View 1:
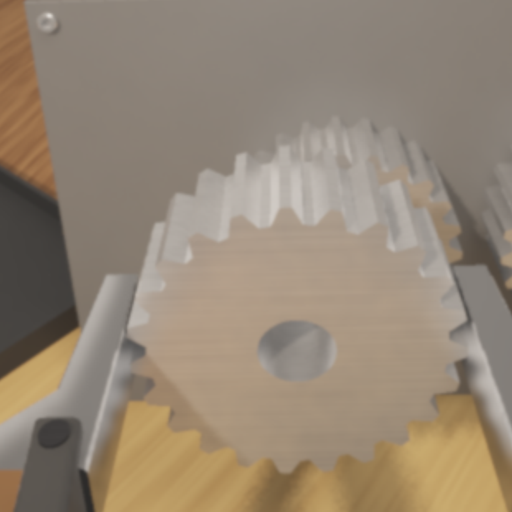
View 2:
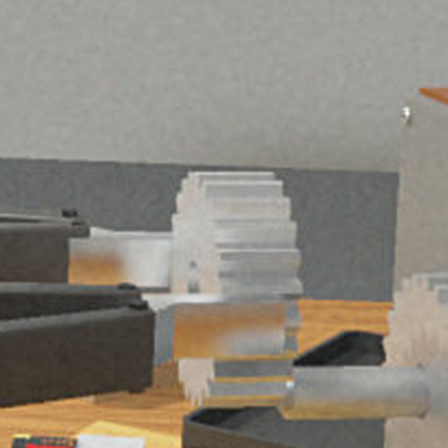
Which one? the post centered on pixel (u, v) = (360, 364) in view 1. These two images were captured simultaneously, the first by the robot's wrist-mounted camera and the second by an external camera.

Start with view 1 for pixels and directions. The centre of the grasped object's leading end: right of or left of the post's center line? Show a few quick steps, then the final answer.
Leading end at [294, 276], post at [360, 364]
Gap along the axis ≈ 0.4 mm
Pushed straight on, it lands at [294, 275]
Its miss has a component of 58.0 px left
Scale that way ≈ 4.86 px/mm
Offset = 58.0 / 4.86 = 11.9 mm
Final answer: Left
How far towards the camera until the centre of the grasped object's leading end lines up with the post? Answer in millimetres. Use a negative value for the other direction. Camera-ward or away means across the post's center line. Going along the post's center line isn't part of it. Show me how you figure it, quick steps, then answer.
View 1: leading end at [294, 276], post at [360, 364]
View 2: leading end at [269, 288], post at [280, 393]
Let g be the gap along the axis, d the offset away from view 1's camera, and s the offset to the right in view 1
s ≈ -11.9 mm
In view 1 it looks -17.4 mm out along the axis: 0.71 g + 0.7 d + 0.03 s = -17.4
In view 2 it looks -26.7 mm across the axis (down is positive): 0.97 d + 0.25 s = -26.7
Solving: g = 0.1 mm, d = -24.5 mm
Final answer: -24.5
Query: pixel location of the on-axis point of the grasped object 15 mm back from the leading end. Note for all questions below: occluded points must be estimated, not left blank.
[296, 331]
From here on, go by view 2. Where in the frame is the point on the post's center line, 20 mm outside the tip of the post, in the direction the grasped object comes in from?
[202, 395]
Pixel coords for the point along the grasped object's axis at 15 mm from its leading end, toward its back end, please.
[212, 288]
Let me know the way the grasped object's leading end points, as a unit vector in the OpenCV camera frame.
[0.99, 0.01, 0.17]
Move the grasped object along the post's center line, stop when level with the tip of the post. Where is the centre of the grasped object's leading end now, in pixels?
[270, 288]
